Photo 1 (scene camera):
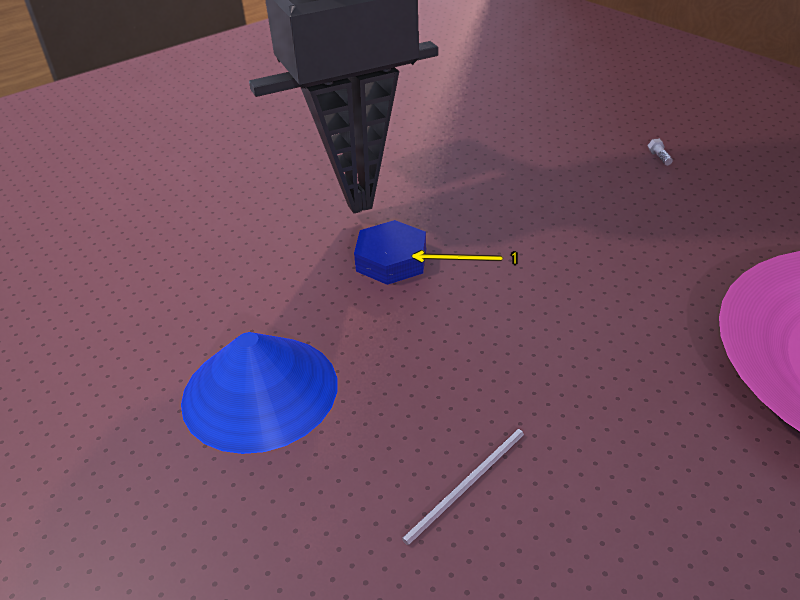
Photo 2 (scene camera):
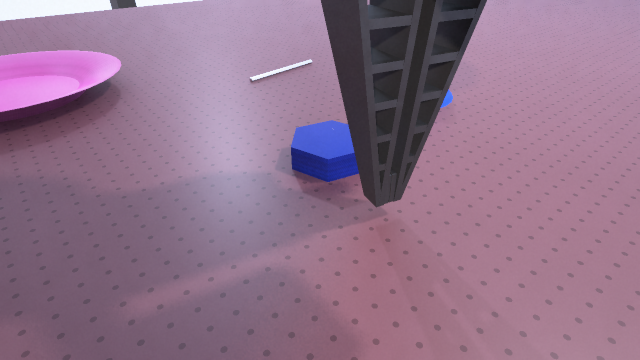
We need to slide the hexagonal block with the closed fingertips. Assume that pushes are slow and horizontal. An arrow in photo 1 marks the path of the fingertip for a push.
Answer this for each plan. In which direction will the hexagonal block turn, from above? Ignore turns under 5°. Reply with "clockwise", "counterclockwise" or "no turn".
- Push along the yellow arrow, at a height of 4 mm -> no turn
